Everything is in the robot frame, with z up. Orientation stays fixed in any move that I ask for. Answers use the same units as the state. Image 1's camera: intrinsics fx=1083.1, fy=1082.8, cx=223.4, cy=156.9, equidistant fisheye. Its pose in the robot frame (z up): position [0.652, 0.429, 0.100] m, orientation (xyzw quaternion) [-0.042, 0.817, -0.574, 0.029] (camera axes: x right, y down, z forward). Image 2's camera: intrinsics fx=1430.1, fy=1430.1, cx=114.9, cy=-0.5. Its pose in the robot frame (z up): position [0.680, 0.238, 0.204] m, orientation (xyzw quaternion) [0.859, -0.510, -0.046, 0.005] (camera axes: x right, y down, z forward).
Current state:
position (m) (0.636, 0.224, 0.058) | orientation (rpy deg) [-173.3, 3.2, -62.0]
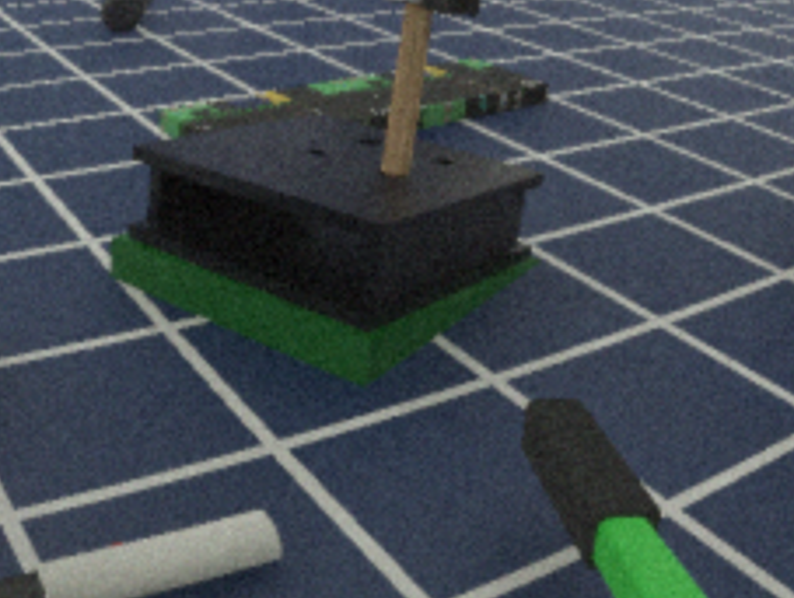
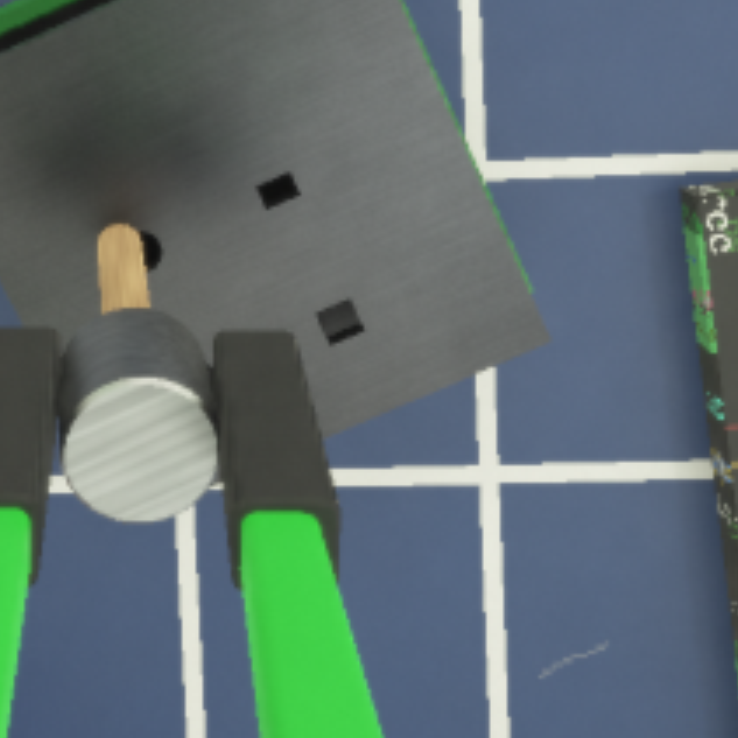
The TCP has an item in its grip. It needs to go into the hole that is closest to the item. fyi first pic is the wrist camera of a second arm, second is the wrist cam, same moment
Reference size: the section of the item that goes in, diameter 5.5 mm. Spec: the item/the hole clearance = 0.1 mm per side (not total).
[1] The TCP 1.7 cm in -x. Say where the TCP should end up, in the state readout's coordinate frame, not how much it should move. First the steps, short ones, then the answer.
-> Now at (0.636, 0.224, 0.058)
Move by (-0.017, 0.000, 0.000)
x: 0.636 - 0.017 = 0.619
y: 0.224 + 0.000 = 0.224
z: 0.058 + 0.000 = 0.058
Answer: (0.619, 0.224, 0.058)

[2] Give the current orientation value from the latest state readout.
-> [-173.3, 3.2, -62.0]
